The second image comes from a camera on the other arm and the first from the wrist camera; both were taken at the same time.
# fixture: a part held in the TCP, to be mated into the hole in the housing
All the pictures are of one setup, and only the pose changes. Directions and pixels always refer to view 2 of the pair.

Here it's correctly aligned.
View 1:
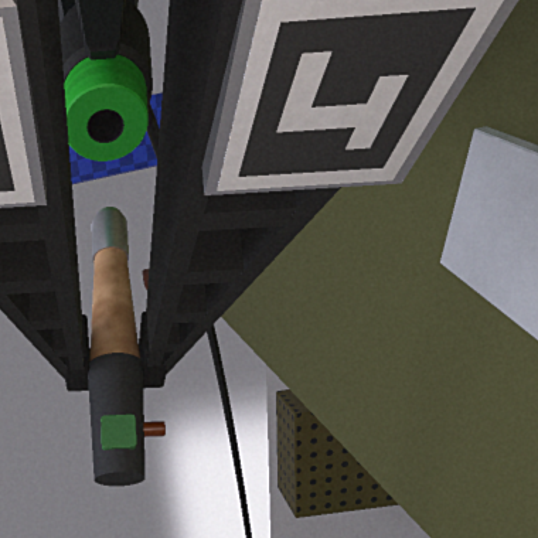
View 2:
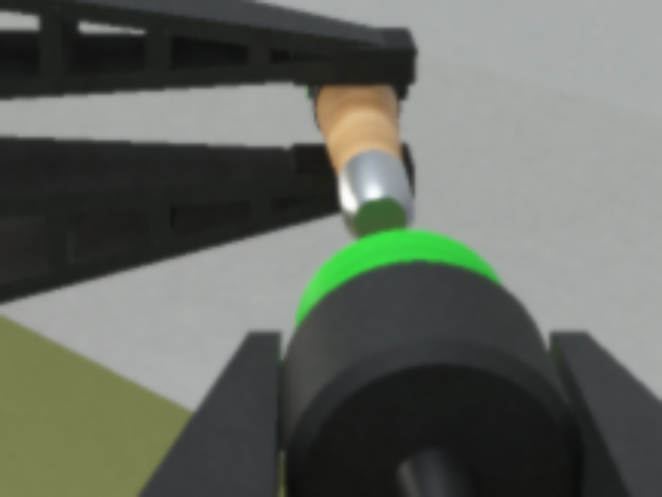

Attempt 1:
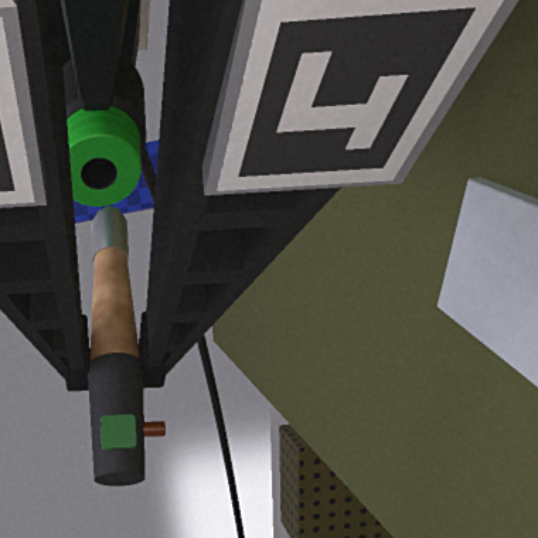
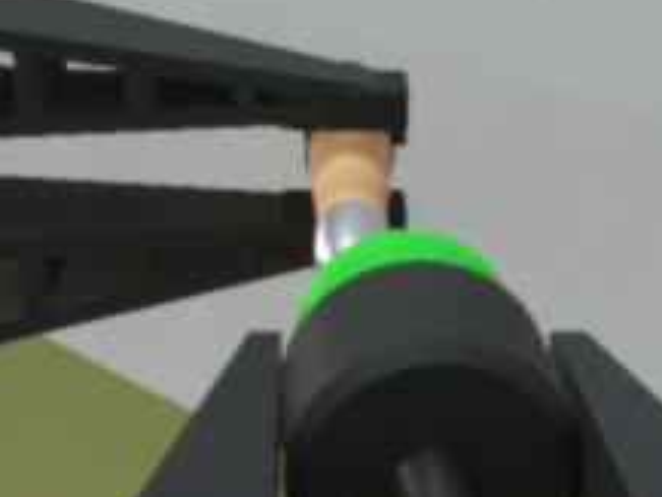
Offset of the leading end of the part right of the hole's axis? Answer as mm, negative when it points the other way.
-3.6
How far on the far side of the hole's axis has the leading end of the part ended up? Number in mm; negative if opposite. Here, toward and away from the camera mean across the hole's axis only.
1.4
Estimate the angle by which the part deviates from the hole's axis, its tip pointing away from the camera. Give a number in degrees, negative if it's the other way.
-2
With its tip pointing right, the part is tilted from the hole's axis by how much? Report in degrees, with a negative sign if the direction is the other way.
-3

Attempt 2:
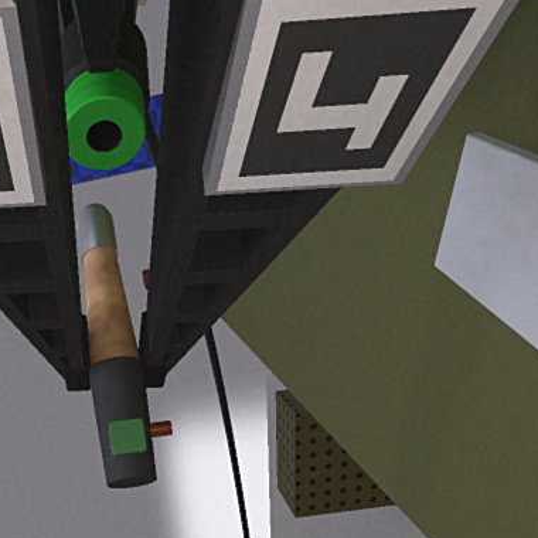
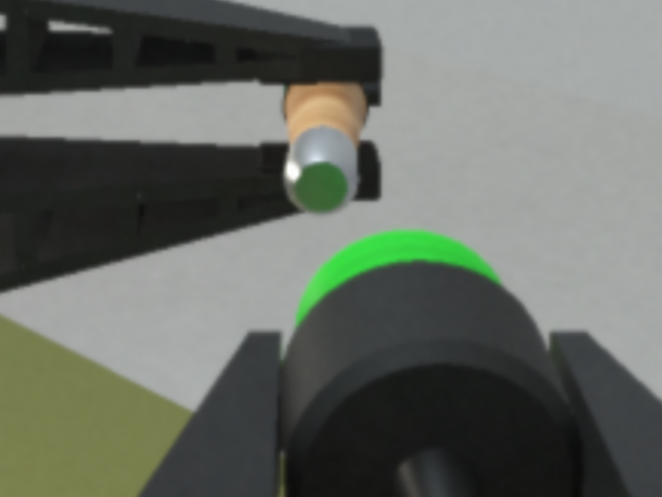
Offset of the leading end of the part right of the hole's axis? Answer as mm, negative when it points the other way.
-5.4
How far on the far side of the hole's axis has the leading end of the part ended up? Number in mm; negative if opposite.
-3.8
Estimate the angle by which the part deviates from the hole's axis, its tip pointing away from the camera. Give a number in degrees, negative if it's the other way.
-6
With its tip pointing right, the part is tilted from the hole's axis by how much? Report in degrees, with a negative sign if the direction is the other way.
-3

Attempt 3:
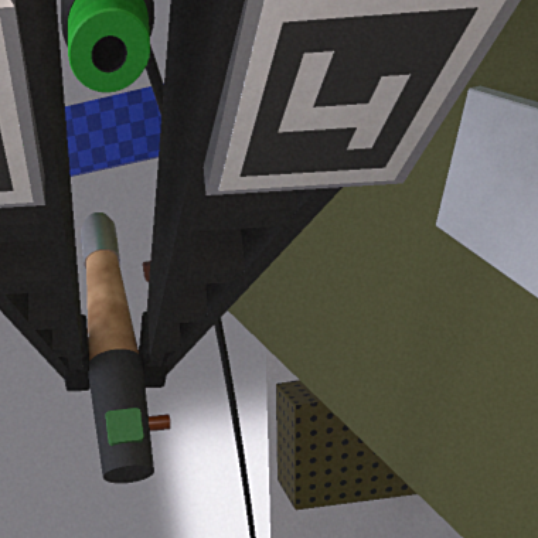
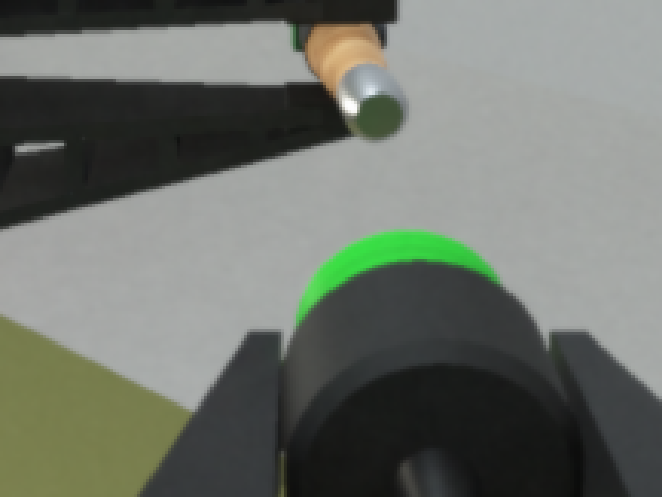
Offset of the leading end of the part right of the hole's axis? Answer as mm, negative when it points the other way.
2.4
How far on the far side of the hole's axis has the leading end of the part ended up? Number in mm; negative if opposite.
-3.6
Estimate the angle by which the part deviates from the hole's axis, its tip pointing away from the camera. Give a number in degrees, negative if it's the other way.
-3
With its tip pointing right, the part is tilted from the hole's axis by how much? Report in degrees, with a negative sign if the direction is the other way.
4

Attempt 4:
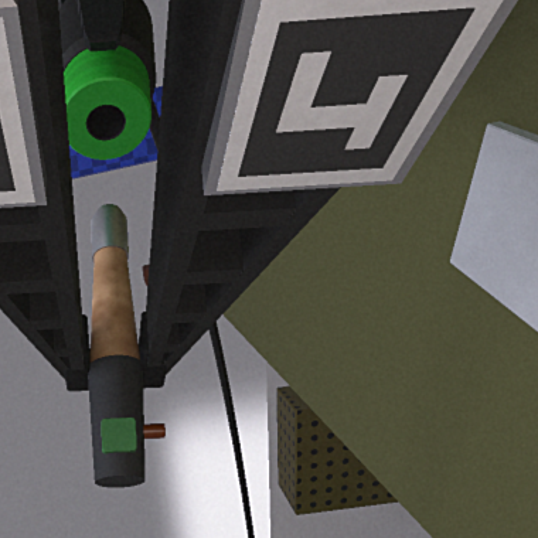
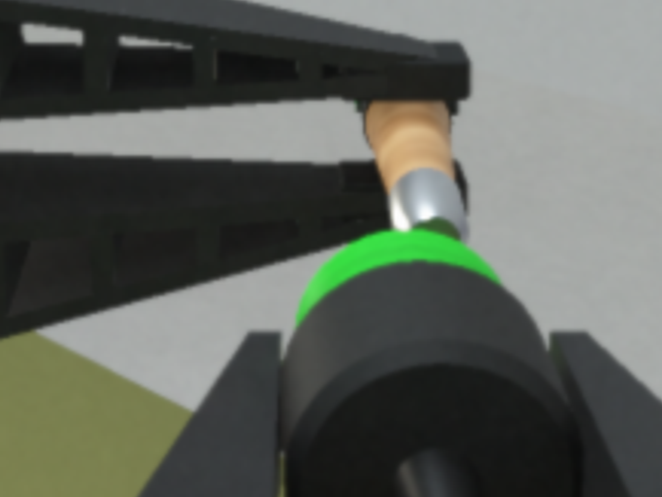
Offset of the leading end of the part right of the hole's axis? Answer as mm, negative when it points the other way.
4.6
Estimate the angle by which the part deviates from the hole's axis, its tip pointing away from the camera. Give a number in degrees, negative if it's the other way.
0
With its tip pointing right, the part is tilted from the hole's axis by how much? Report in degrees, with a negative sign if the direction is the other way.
-1
